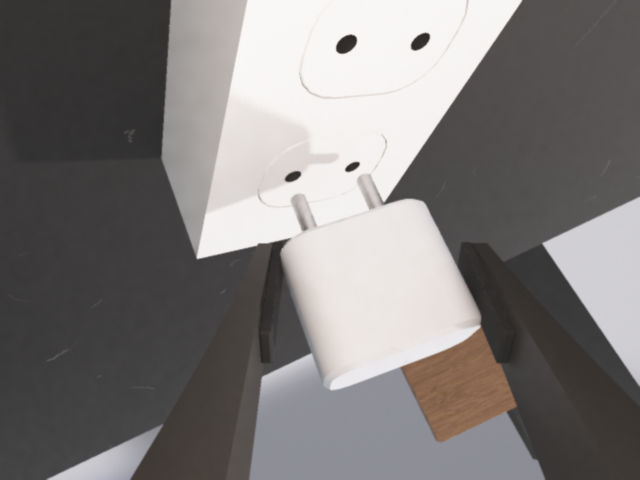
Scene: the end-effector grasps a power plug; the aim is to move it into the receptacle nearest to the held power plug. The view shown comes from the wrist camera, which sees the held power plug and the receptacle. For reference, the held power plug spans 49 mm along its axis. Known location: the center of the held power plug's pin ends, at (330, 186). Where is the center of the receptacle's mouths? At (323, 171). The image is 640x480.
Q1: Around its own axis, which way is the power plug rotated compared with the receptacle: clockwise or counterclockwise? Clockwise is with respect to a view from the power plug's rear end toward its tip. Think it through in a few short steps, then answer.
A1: Across its tip, its midline runs from (289, 199) to (369, 174)
Matched to the receptacle, that would run from (291, 191) to (366, 182)
So it's rolled about 17° counterclockwise
So: Counterclockwise
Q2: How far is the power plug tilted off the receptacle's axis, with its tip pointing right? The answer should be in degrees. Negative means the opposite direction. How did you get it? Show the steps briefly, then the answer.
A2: Tip at (330, 186)
30 mm back along its center line: (372, 285)
If it were straight, that would be at (379, 282)
The difference has a component of 7.1 px left
At about 4.06 px/mm, that's 7.1 / 4.06 = 1.7 mm
Its rear end leans asin(1.7 / 30) = 3° that way, so its tip points right
So: 3
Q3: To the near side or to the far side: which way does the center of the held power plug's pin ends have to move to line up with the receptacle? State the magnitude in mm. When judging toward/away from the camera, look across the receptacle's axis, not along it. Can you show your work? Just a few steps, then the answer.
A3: Tip at (330, 186), receptacle at (323, 171)
Gap along the axis ≈ 6.0 mm
Pushed straight in, it lands at (321, 169)
Its miss has a component of 3.0 px to the near side
Scale that way ≈ 1.81 px/mm
Offset = 3.0 / 1.81 = 1.7 mm
So: Far side, 1.7 mm
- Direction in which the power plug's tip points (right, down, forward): [-0.34, -0.85, 0.40]
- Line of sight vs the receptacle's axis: 60 degrees
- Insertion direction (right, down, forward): [-0.40, -0.83, 0.39]
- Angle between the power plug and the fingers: 40 degrees
